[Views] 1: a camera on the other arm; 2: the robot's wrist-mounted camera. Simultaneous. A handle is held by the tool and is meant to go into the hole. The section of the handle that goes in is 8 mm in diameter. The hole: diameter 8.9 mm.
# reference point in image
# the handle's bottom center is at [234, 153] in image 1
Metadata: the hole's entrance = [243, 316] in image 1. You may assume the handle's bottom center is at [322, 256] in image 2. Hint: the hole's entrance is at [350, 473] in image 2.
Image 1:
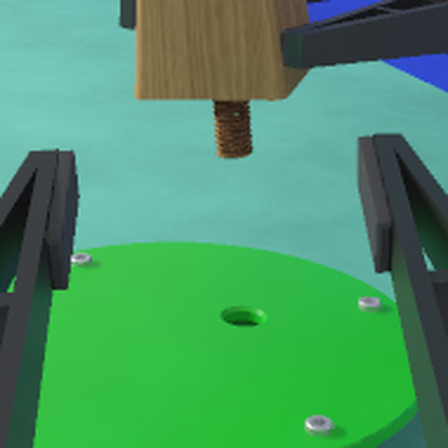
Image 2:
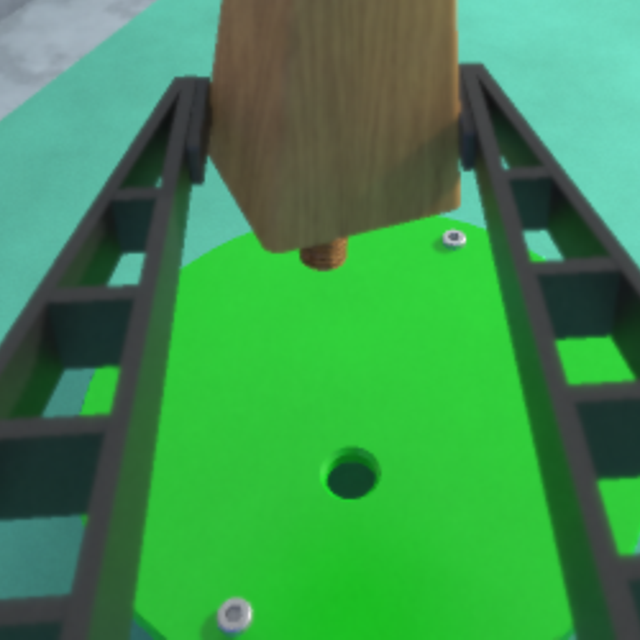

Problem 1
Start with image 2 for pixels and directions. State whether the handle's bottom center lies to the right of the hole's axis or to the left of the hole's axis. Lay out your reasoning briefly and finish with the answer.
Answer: Bottom at [322, 256], hole at [350, 473]
Gap along the axis ≈ 41.9 mm
Pushed straight in, it lands at [332, 426]
Its miss has a component of 15.0 px to the left
Scale that way ≈ 5.58 px/mm
Offset = 15.0 / 5.58 = 2.7 mm
So: Left
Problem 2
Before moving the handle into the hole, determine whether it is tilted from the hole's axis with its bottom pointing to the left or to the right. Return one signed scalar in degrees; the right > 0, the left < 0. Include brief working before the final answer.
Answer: Bottom at [322, 256]
30 mm back along its center line: [331, 95]
If it were straight, that would be at [313, 104]
The difference has a component of 19.0 px to the right
At about 6.78 px/mm, that's 19.0 / 6.78 = 2.8 mm
Its rear end leans asin(2.8 / 30) = 5° that way, so its bottom points to the left
So: -5
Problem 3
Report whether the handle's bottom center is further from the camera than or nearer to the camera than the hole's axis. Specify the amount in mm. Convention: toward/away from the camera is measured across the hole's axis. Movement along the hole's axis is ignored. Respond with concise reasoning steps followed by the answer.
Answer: Image 2: bottom at [322, 256], hole at [350, 473]
Image 1: bottom at [234, 153], hole at [243, 316]
Let g be the gap along the axis, d the offset away from image 2's camera, and s the offset to the right in image 2
s ≈ -2.7 mm
In image 2 it looks 32.3 mm out along the axis: 0.58 g + 0.81 d + 0.01 s = 32.3
In image 1 it looks 33.6 mm out along the axis: 0.9 g - 0.35 d + 0.25 s = 33.6
Solving: g = 41.9 mm, d = 9.9 mm
So: Further, 9.9 mm
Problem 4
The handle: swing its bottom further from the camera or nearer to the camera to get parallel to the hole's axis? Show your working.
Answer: If it were straight, the handle would be seen about 47° from end-on
It's seen about 51° from end-on
Its rear end leans 51 - 47 = 4° further from the camera, so its bottom points nearer to the camera
So: Further
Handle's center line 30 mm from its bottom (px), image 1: [224, 14]
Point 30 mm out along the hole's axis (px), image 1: [249, 191]
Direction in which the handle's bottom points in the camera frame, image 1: [0.06, 0.96, 0.28]
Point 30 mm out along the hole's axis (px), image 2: [344, 354]
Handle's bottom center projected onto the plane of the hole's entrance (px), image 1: [226, 334]
